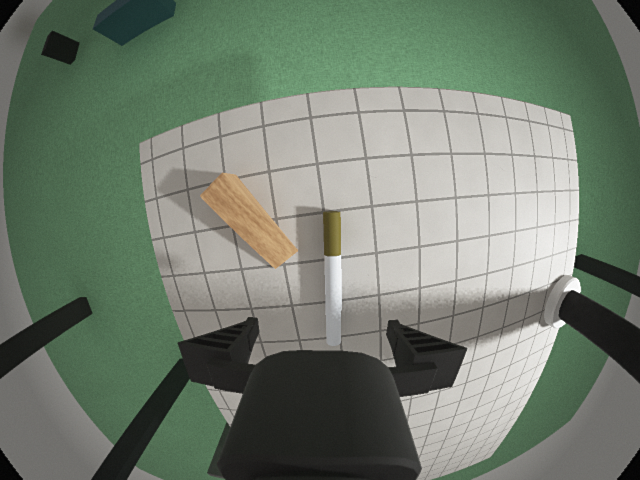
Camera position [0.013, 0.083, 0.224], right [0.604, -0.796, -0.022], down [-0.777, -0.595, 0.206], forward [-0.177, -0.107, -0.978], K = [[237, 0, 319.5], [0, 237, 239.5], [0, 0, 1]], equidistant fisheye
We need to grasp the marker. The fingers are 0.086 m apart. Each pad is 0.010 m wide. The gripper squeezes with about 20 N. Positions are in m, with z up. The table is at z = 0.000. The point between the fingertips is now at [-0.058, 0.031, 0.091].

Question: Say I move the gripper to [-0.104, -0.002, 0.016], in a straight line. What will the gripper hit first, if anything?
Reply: Nothing

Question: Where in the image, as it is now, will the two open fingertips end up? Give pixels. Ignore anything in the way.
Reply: [281, 333] and [363, 334]

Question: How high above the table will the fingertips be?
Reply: 0.016 m

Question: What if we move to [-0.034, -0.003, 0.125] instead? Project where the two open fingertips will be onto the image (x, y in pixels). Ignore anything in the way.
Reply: [319, 363] and [462, 352]

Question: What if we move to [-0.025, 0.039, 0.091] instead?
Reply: [274, 284] and [411, 285]

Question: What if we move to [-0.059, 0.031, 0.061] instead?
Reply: [267, 306] and [376, 308]

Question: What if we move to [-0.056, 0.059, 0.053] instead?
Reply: [244, 279] and [352, 283]

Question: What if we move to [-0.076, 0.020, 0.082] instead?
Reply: [262, 342] and [378, 345]

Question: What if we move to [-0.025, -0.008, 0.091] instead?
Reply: [335, 324] and [453, 318]

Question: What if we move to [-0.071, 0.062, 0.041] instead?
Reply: [236, 285] and [335, 288]

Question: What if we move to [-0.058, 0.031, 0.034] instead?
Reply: [275, 291] and [372, 293]
